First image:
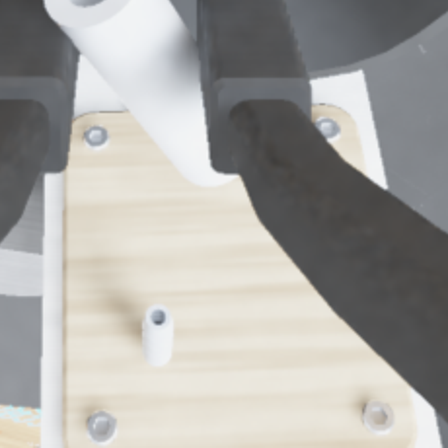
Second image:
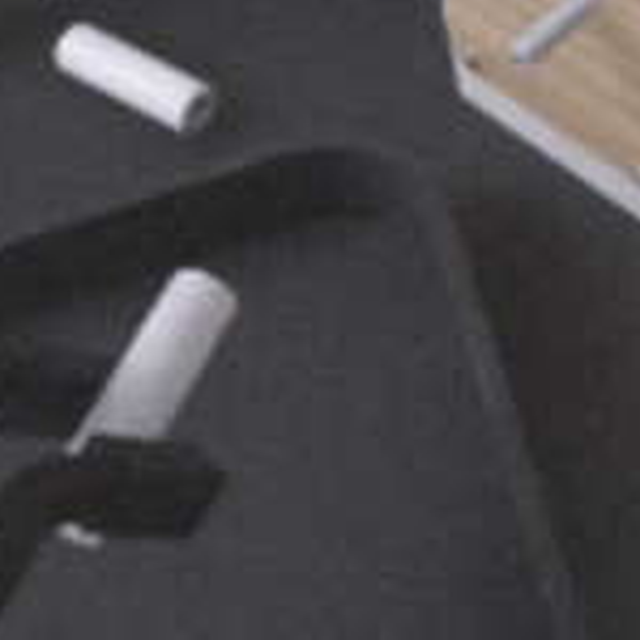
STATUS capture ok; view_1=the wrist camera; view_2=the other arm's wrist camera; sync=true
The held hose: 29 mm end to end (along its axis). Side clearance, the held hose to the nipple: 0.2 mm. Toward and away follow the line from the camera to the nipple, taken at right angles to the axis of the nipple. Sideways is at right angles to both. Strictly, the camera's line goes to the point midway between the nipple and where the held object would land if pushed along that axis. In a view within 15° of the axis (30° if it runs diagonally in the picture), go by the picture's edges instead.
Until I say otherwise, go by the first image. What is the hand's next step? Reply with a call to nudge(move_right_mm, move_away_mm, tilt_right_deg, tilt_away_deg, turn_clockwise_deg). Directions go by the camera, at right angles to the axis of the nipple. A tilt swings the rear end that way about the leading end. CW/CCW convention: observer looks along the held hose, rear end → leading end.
nudge(-4.7, -0.9, 22, 2, 0)
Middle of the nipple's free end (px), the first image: x=158, y=317
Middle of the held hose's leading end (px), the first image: x=214, y=146
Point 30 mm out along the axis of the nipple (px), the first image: x=161, y=227
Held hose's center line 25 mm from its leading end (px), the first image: x=114, y=11
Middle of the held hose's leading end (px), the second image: x=206, y=290
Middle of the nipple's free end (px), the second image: x=517, y=61
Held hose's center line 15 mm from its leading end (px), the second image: x=139, y=402
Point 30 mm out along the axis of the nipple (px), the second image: x=349, y=207
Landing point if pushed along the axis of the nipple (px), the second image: x=493, y=45
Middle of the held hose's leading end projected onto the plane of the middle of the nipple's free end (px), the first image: x=194, y=314

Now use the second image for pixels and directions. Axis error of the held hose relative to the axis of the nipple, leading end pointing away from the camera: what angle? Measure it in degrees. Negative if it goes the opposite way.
+12

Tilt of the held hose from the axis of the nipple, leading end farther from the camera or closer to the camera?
Farther
